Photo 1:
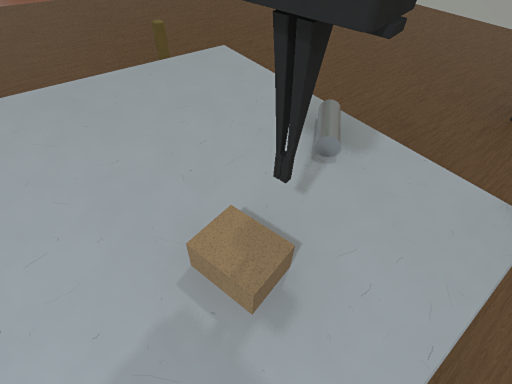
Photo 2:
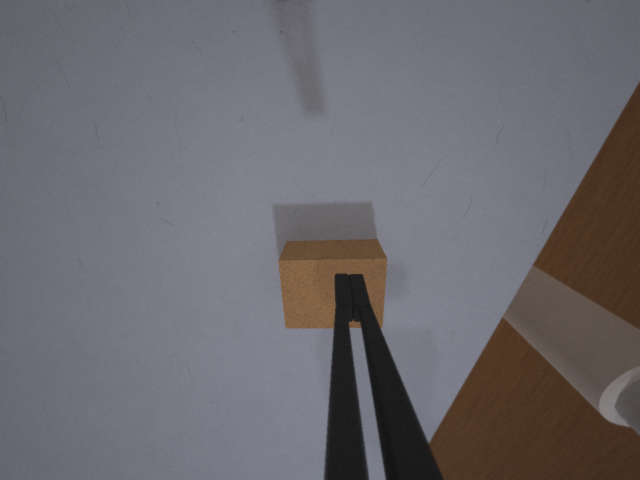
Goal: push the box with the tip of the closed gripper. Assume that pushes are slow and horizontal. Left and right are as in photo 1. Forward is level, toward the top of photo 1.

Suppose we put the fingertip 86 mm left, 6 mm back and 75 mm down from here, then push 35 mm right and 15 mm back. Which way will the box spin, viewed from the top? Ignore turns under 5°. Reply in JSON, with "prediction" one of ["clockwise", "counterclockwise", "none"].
{"prediction": "none"}
